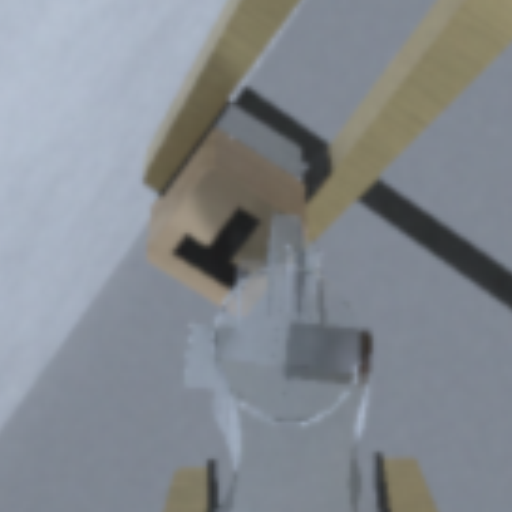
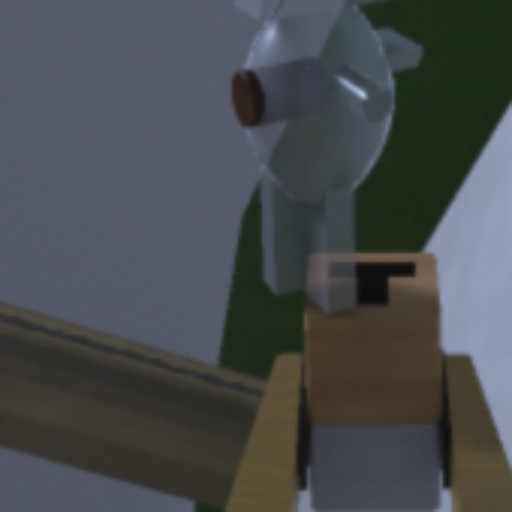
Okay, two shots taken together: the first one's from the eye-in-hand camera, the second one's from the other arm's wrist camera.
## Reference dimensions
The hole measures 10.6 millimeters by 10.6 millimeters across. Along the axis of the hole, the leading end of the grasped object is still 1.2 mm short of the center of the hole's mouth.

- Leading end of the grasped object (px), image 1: (282, 249)
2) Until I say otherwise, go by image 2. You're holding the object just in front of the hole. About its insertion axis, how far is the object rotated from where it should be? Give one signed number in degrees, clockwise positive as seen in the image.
-28°
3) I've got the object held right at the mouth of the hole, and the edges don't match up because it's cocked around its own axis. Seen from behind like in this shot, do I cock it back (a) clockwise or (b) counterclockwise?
a
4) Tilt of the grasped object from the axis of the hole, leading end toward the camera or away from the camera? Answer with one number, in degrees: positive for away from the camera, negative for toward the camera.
0
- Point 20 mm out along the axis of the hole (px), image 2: (370, 128)
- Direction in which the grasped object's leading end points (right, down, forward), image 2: [0.02, 0.97, 0.26]
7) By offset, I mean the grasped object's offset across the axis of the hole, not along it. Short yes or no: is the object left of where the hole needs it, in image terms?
Yes
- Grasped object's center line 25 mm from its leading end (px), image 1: (288, 345)
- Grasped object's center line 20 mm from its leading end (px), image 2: (318, 133)
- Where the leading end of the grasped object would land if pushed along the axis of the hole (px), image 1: (282, 245)
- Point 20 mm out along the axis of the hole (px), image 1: (226, 318)
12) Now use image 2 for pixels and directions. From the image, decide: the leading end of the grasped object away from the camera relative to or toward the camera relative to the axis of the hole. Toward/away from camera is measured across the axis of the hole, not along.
Toward
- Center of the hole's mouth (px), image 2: (372, 283)
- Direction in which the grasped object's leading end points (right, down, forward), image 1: [0.03, -0.29, 0.96]
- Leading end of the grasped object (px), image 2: (322, 291)
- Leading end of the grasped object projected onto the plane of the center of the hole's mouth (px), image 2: (322, 300)
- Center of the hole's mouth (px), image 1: (226, 244)
